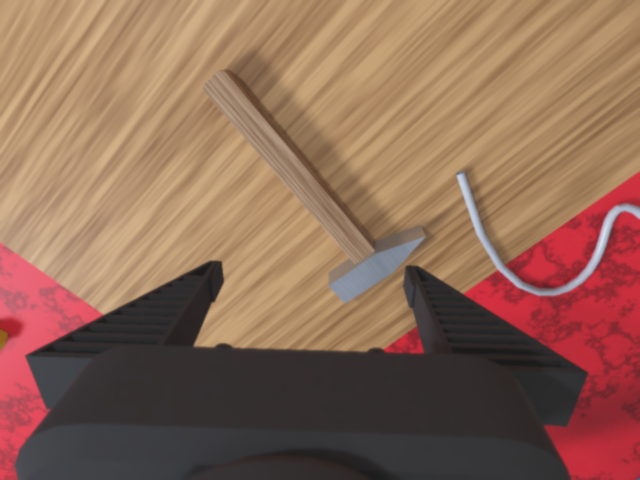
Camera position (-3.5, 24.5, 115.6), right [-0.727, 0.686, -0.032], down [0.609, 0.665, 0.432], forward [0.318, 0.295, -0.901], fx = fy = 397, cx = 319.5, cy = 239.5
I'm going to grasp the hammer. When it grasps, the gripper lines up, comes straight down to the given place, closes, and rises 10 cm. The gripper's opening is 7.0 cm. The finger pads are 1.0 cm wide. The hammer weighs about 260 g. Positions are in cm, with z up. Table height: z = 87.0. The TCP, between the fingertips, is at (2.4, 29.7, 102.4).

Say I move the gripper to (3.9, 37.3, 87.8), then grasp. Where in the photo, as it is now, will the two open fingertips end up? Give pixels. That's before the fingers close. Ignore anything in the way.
(330, 251) and (419, 254)

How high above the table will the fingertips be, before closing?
0.8 cm

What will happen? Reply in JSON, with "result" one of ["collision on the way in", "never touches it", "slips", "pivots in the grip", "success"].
{"result": "success"}

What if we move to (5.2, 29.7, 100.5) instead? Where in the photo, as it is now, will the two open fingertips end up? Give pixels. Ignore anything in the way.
(192, 287) and (346, 291)

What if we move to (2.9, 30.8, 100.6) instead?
(244, 275) and (403, 279)

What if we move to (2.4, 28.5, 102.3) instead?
(200, 249) and (383, 254)

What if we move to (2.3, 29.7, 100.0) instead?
(238, 243) and (396, 246)

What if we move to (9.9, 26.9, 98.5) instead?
(106, 284) and (240, 287)

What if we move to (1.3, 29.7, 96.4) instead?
(266, 200) and (402, 203)

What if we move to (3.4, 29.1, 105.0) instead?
(170, 318) and (380, 324)

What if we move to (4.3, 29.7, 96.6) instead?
(226, 238) and (357, 241)
